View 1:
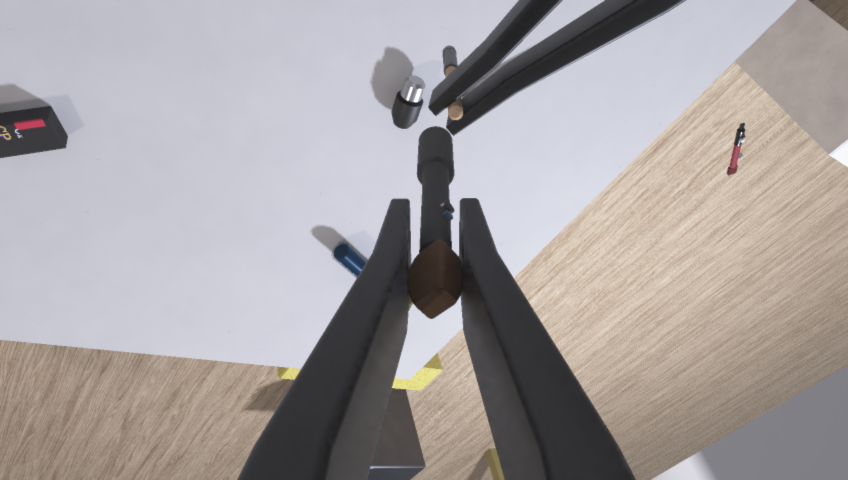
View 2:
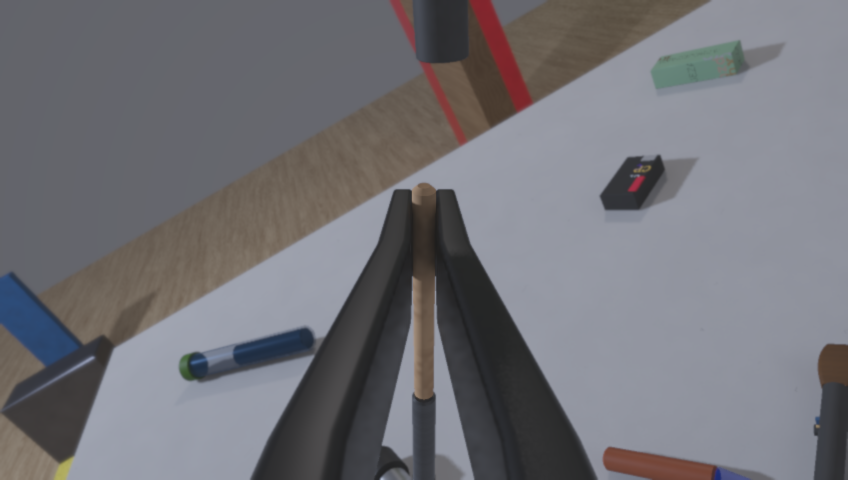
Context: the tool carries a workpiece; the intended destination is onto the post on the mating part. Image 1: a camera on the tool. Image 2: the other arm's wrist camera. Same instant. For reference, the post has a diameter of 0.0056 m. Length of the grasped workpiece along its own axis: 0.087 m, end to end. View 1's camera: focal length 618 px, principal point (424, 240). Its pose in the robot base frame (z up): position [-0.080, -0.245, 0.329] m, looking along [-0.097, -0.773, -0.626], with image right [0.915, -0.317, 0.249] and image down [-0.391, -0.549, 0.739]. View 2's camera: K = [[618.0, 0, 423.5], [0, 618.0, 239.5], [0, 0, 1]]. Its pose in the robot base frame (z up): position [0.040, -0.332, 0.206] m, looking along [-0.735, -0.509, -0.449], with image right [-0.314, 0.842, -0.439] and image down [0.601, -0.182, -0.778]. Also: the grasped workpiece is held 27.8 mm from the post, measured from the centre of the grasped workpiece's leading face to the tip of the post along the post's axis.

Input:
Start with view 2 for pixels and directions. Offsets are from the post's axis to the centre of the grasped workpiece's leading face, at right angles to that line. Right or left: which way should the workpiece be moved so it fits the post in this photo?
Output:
left
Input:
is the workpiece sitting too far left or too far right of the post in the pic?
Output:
too far right
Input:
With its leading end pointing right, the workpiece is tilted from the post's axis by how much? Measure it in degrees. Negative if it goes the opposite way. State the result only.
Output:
3.4
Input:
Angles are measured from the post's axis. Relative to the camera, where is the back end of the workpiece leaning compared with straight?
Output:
Away from the camera
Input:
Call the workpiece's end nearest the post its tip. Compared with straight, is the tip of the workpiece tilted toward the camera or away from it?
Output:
The tip is tilted 3.0° toward the camera.
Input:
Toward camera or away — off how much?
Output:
6.6 mm away from the camera.
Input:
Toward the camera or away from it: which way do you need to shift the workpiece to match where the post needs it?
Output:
Toward
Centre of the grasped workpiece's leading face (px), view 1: (435, 141)
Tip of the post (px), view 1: (455, 113)
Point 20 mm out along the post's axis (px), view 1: (457, 130)
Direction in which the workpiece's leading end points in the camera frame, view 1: [0.02, -0.54, 0.84]
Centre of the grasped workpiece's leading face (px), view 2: (442, 57)
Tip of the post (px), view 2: (424, 185)
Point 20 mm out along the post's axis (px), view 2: (424, 102)
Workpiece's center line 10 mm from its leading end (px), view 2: (440, 8)
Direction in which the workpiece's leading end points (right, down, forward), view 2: [0.06, 0.87, 0.49]
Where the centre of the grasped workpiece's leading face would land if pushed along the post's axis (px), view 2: (440, 172)
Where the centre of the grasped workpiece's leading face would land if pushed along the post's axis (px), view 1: (435, 117)
